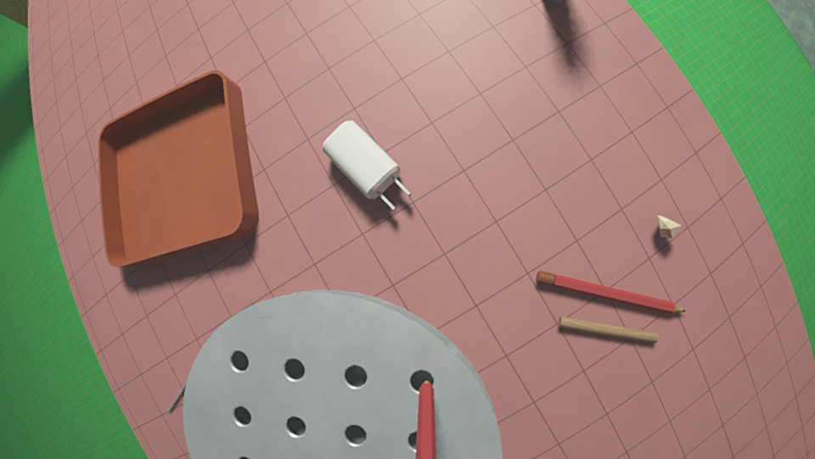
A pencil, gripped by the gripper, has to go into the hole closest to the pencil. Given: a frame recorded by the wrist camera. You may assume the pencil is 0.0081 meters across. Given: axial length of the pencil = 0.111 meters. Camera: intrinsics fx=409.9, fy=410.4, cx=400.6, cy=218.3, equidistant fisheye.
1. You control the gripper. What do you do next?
Swing the pencil's back end 6° to the left and 4° nearer to the camera, pivoting on its leading end. Shift the pencil 2.6 mm to the left and 3.8 mm further from the camera. Then push it straight in.
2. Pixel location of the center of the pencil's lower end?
[426, 380]
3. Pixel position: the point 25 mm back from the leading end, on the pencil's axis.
[426, 399]
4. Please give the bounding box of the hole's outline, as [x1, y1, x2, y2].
[409, 370, 433, 392]
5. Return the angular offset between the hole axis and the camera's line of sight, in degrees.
19
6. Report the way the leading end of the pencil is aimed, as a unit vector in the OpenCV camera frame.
[0.06, -0.01, 1.00]
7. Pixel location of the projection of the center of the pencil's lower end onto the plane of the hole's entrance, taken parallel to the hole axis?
[427, 377]
